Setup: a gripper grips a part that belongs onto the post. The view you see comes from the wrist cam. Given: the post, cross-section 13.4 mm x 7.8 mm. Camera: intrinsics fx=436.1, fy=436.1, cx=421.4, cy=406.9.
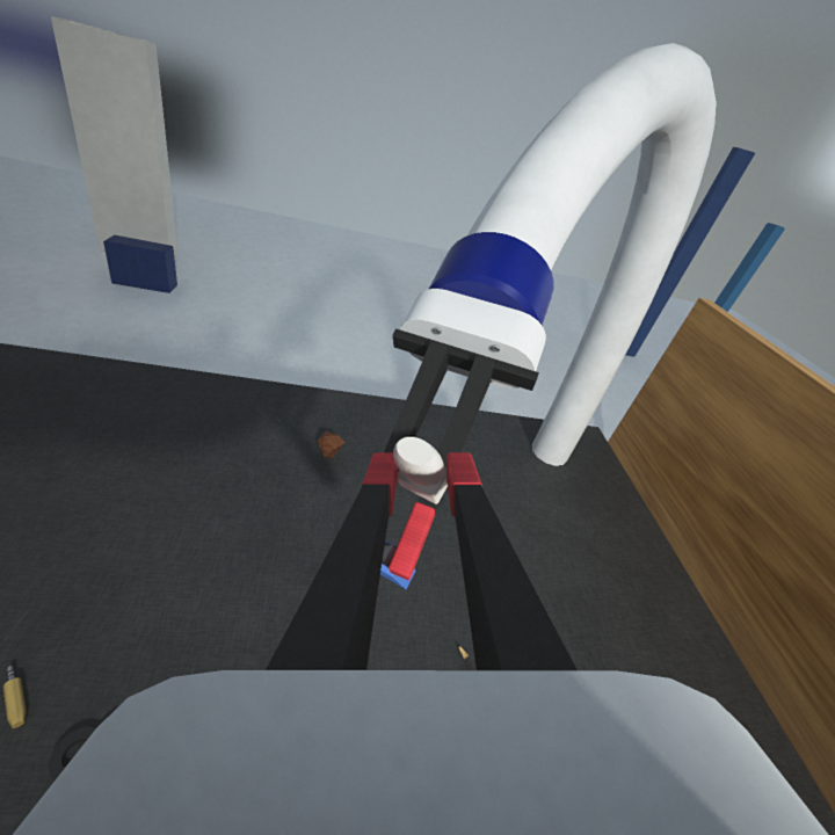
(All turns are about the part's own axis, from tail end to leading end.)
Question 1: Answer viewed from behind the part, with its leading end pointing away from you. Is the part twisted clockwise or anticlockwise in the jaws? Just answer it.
Clockwise
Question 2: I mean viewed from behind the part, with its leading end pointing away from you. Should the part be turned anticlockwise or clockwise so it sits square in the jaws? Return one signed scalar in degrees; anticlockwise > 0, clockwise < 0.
+30
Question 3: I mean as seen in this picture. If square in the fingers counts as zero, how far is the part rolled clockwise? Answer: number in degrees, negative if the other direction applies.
+30
